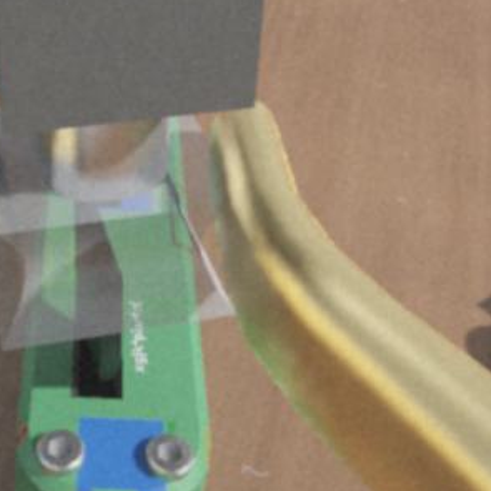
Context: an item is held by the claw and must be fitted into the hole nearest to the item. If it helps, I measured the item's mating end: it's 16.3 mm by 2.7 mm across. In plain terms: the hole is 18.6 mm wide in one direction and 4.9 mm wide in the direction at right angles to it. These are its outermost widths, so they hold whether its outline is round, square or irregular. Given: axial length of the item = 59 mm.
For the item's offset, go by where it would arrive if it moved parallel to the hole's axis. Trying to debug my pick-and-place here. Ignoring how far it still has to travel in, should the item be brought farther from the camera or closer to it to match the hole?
Farther
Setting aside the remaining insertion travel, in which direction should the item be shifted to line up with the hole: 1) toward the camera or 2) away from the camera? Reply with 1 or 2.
2
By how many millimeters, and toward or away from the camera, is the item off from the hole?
4.4 mm toward the camera.
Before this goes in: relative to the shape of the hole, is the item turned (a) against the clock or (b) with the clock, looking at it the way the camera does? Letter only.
a
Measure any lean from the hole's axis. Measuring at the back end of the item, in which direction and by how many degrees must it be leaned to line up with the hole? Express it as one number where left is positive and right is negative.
-4°
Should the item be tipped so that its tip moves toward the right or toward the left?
Its tip should move toward the left.
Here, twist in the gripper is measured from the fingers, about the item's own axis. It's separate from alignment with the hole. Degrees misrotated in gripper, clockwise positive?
-12°
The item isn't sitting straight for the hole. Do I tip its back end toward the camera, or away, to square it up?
Toward
